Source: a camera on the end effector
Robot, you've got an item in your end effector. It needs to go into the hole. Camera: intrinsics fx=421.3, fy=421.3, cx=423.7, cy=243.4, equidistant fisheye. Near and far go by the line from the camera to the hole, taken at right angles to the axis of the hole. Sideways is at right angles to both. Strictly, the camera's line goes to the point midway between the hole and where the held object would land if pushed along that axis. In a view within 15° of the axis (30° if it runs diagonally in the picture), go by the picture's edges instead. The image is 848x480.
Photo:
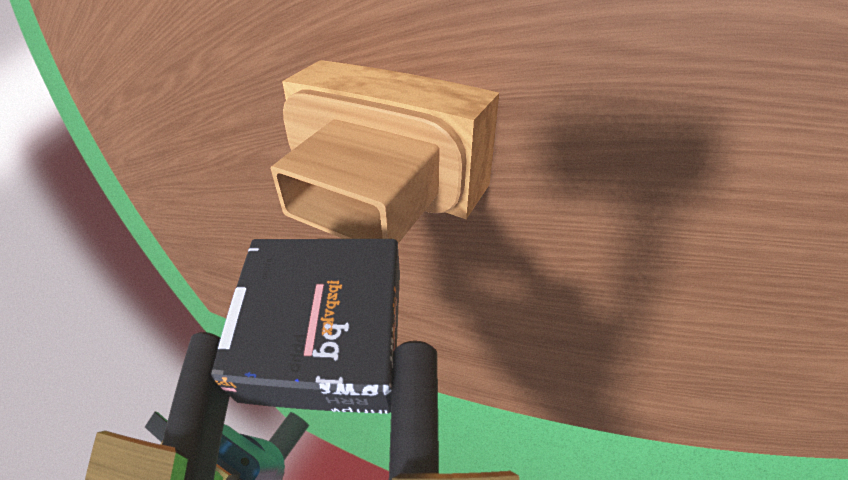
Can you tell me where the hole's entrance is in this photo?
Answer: (327, 209)

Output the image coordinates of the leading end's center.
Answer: (326, 255)

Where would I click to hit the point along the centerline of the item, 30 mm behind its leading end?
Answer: (305, 381)

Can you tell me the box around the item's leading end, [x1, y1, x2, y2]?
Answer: [256, 238, 396, 271]

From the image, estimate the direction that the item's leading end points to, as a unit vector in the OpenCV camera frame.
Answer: [0.00, -0.75, 0.67]

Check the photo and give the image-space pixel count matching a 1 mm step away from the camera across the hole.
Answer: 2.1

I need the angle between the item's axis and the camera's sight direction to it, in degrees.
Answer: 51 deg

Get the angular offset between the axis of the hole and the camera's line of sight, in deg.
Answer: 57 deg

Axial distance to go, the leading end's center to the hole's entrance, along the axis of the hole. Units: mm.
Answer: 16.4 mm

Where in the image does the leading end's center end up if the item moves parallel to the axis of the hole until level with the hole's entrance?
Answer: (366, 211)

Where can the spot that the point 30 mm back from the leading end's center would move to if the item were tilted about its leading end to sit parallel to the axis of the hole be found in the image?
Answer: (237, 356)

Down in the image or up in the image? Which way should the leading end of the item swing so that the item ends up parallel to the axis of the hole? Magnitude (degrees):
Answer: down, 23 deg

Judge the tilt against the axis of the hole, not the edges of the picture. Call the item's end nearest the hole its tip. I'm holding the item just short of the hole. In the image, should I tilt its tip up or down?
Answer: Down

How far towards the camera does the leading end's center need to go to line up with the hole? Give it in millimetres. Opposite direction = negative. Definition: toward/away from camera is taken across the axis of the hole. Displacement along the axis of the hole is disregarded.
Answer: -11.8

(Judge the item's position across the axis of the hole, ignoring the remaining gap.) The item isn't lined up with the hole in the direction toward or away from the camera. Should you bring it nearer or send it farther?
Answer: Farther

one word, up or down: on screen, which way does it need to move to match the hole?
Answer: up

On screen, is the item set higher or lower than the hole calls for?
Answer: lower

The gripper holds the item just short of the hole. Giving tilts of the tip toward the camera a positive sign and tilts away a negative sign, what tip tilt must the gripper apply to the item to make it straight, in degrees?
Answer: +16°

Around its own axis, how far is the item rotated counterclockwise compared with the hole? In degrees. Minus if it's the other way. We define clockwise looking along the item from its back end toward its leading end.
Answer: -1

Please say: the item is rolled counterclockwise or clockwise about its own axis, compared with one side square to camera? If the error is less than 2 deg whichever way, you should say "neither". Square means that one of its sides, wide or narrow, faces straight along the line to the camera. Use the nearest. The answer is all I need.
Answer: counterclockwise
